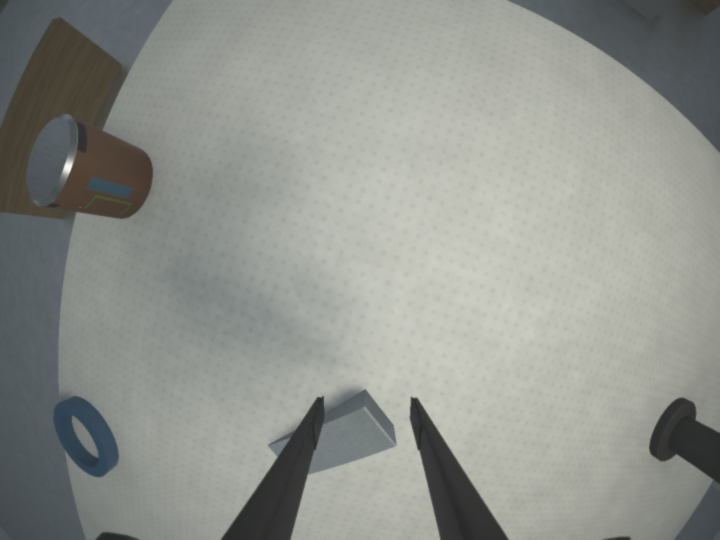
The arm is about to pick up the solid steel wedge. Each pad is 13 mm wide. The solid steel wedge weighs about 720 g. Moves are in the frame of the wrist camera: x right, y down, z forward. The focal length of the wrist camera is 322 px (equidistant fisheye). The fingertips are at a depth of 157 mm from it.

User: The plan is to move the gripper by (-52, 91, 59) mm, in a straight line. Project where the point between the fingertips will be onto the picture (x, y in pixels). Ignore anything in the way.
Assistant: (298, 475)

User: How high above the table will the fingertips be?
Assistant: 46 mm

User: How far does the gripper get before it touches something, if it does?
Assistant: All the way
